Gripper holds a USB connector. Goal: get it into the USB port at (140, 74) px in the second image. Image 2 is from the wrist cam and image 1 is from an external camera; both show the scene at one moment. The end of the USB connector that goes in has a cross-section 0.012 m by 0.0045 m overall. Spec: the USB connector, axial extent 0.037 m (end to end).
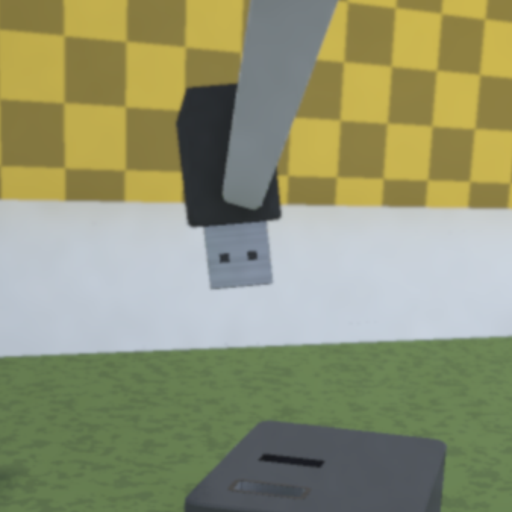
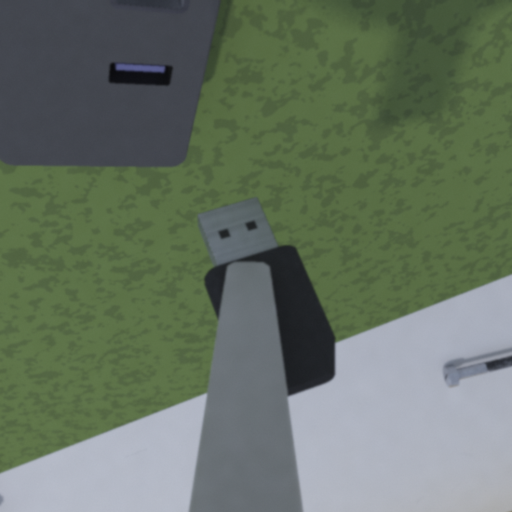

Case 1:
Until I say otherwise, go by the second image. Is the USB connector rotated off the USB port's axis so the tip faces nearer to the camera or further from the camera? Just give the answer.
Nearer

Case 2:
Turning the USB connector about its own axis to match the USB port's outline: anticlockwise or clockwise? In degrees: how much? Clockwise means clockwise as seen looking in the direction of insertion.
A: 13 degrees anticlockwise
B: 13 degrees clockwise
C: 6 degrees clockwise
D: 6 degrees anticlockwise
B

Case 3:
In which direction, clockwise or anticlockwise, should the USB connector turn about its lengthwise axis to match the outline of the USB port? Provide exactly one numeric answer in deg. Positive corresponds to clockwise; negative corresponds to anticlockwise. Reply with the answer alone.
13

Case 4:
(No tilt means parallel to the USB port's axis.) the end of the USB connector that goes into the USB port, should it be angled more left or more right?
right

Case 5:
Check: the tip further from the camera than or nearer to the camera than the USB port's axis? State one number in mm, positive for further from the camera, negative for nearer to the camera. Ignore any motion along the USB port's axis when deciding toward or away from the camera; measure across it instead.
7

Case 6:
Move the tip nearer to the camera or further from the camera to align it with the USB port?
Nearer
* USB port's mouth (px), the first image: [291, 460]
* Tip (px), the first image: [242, 286]
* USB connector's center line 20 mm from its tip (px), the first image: [230, 180]
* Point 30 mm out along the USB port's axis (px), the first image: [299, 309]
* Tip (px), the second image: [227, 210]
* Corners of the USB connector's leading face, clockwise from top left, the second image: [196, 213], [257, 195], [256, 208], [197, 225]
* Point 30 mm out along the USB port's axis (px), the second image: [163, 187]
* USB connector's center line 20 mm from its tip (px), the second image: [264, 301]
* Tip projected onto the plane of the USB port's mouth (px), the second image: [197, 89]
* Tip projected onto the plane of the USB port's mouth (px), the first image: [235, 449]
